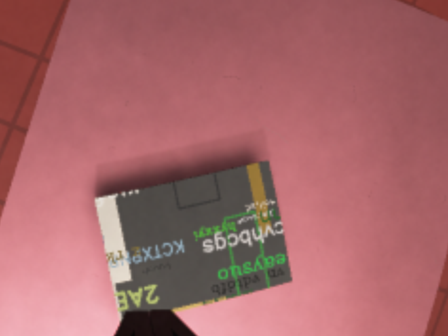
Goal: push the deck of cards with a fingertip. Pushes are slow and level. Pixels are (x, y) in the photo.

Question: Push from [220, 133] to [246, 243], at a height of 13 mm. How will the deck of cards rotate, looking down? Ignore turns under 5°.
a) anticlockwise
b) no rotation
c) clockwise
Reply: c
